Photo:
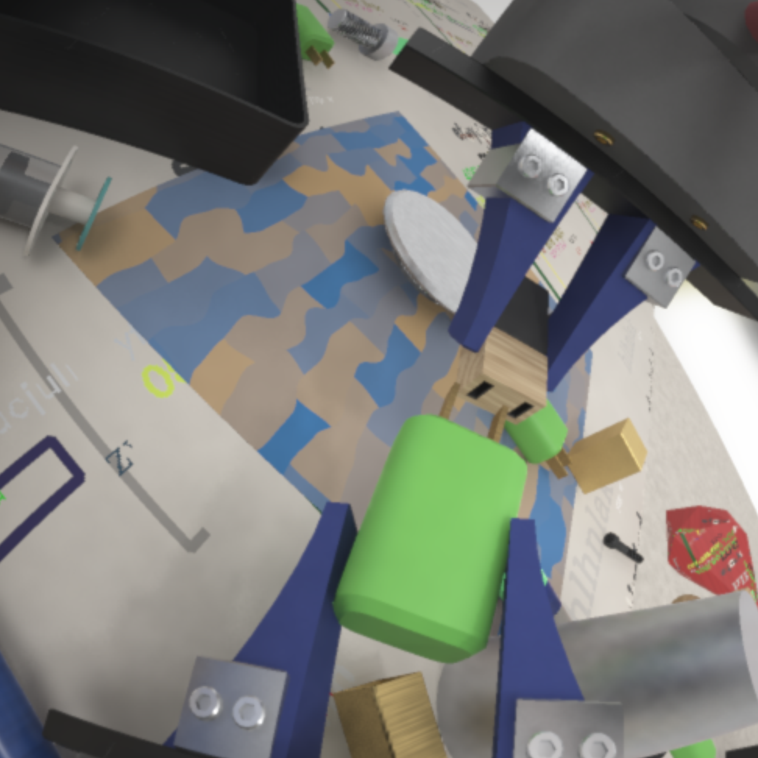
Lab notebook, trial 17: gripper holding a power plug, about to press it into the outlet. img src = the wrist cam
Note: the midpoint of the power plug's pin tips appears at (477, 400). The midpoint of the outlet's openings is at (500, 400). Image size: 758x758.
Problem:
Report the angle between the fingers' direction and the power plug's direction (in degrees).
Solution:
10
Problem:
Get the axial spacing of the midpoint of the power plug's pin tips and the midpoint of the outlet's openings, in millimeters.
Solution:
4.5
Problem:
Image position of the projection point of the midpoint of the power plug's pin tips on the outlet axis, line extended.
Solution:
(499, 415)
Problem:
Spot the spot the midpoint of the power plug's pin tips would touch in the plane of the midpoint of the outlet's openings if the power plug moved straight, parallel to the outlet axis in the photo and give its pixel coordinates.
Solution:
(479, 385)
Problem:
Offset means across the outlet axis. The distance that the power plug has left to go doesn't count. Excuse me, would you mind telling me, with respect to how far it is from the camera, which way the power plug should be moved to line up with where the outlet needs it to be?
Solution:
Farther from the camera
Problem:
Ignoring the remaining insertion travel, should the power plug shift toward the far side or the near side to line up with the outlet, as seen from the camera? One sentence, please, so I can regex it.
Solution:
It should shift toward the far side.
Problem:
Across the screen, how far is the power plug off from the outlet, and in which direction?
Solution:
5.6 mm to the left
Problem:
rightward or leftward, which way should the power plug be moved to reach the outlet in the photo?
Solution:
rightward
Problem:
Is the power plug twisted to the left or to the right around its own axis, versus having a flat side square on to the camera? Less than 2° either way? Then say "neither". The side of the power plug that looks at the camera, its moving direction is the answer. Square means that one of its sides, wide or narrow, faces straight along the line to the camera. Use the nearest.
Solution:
Right
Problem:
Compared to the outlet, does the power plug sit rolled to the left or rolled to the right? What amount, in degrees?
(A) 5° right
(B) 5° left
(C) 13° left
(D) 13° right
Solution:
C
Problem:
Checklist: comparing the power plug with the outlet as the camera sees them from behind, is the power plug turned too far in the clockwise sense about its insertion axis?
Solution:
No
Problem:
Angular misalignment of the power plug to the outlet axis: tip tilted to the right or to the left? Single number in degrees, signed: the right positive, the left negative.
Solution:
9
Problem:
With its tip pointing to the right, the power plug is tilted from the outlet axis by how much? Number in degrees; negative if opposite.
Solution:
9
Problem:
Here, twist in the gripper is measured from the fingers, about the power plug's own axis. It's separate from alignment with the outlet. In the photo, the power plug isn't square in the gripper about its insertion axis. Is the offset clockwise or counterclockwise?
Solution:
Clockwise
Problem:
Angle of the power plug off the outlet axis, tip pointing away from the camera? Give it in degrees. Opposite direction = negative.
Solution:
6
